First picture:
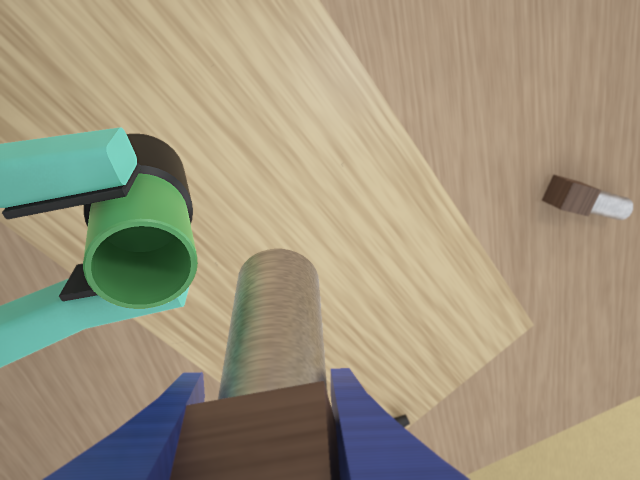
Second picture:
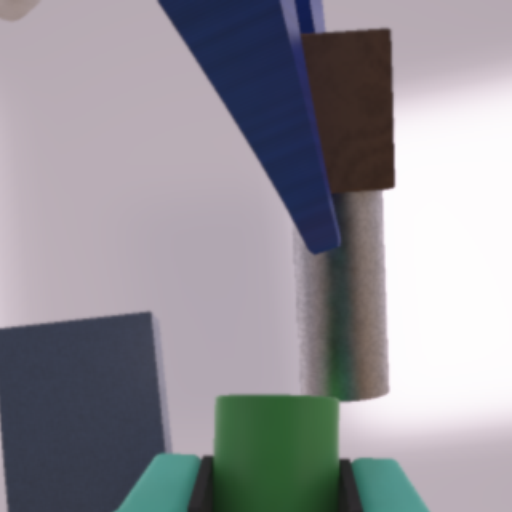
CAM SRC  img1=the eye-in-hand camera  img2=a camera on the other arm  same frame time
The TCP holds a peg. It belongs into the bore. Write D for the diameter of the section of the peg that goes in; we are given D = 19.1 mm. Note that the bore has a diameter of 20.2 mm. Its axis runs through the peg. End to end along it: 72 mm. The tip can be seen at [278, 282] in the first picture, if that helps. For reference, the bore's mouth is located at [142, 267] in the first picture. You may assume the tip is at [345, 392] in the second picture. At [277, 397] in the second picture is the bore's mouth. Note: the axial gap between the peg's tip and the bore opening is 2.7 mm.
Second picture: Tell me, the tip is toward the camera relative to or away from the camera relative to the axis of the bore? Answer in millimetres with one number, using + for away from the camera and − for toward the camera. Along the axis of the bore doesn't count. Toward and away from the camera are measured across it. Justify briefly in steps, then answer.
The second picture: tip at [345, 392], bore at [277, 397]
The first picture: tip at [278, 282], bore at [142, 267]
Let g be the gap along the axis, d the offset away from the second picture's camera, and s the offset to the right in the second picture
s ≈ 13.5 mm
In the second picture it looks 1.4 mm out along the axis: 1.0 g - 0.05 d = 1.4
In the first picture it looks 29.8 mm across the axis (right is positive): 0.95 d + 0.3 s = 29.8
Solving: g = 2.8 mm, d = 27.1 mm
So: 27.1

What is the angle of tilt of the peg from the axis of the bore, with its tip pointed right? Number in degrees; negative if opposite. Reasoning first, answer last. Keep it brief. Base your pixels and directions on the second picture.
Tip at [345, 392]
50 mm back along its center line: [334, 153]
If it were straight, that would be at [348, 164]
The difference has a component of 15.5 px left
At about 4.75 px/mm, that's 15.5 / 4.75 = 3.3 mm
Its tail end leans asin(3.3 / 50) = 4° that way, so its tip points right
So: 4

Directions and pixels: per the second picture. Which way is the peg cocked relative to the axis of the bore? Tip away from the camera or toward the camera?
Away
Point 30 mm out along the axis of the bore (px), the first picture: [147, 367]
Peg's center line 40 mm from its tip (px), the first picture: [272, 425]
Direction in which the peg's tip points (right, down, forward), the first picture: [-0.04, -0.52, 0.85]
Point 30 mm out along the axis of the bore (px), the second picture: [280, 238]
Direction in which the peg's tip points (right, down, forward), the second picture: [0.06, 0.98, 0.19]
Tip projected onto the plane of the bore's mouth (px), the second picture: [345, 405]
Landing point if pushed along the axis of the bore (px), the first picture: [275, 276]

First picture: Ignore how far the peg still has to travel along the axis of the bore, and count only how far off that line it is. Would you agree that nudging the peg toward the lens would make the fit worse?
No

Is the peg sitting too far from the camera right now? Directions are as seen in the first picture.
Yes
